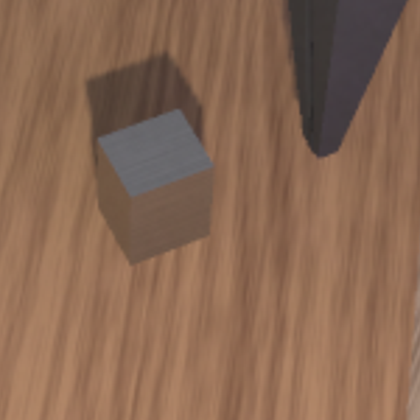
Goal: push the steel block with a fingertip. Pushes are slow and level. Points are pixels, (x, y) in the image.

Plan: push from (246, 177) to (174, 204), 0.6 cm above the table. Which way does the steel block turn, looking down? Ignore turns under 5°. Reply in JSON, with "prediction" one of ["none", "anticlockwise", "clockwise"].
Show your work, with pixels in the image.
In the image, it goes mostly left.
The center of mass is at (154, 188). Projected to the push's height, it's at (154, 210).
The push's line passes through the center of mass.
Pushing left, through the center of mass, slides it with almost no turn.
Answer: {"prediction": "none"}
